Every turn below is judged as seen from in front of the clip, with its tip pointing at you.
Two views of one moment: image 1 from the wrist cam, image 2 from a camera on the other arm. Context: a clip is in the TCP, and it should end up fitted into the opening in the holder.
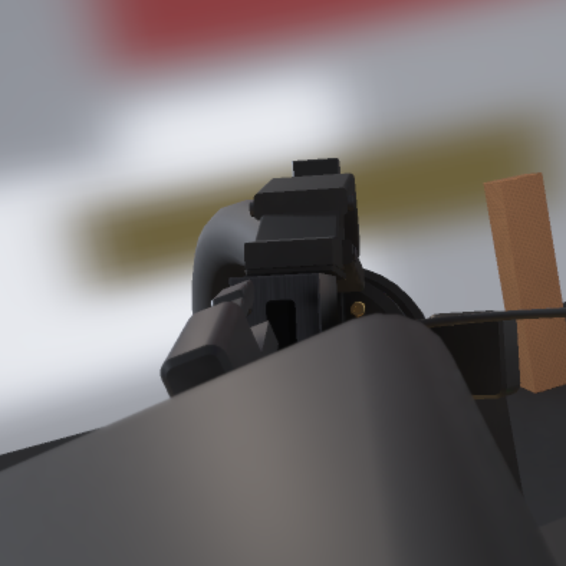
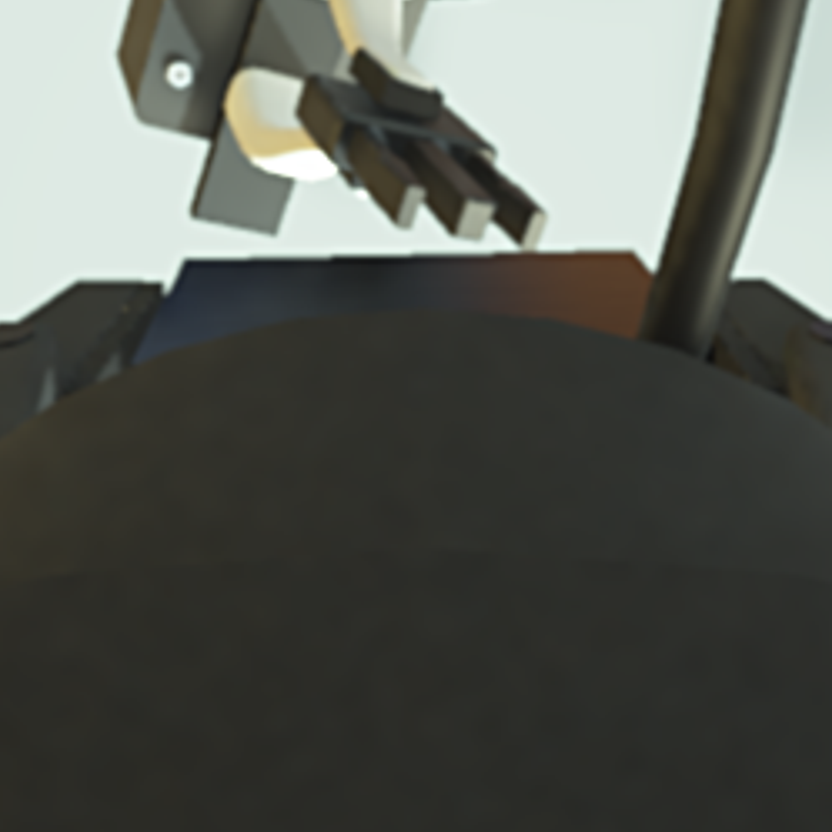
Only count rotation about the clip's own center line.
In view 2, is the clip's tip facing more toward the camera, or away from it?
toward
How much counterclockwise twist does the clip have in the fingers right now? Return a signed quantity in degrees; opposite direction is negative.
+3
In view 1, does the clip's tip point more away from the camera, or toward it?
away
